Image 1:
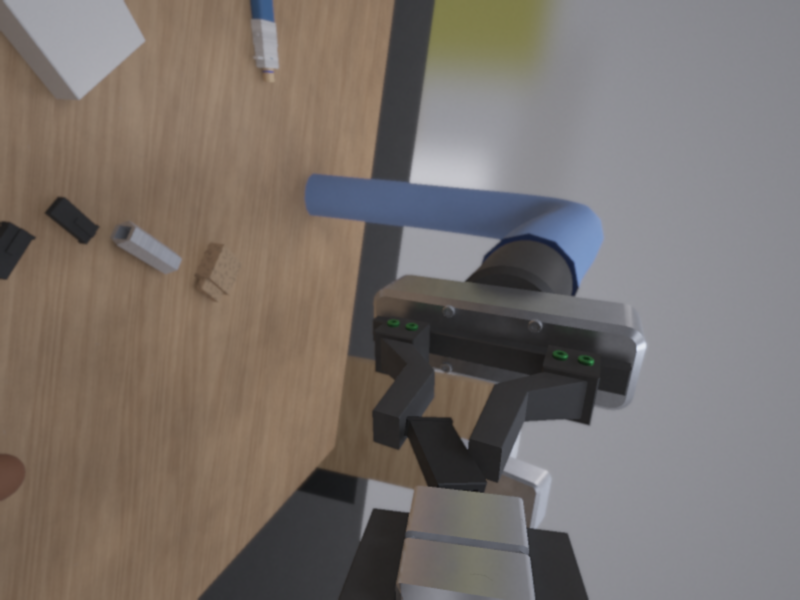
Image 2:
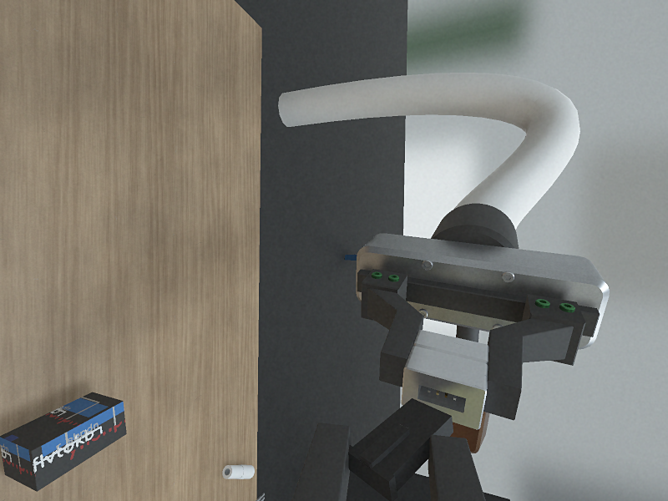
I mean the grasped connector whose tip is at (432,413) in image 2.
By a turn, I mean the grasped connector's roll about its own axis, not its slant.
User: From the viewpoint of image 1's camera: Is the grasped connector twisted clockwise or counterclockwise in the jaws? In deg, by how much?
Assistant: clockwise, 10°
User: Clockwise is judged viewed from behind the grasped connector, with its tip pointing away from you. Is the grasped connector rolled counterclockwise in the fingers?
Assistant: yes
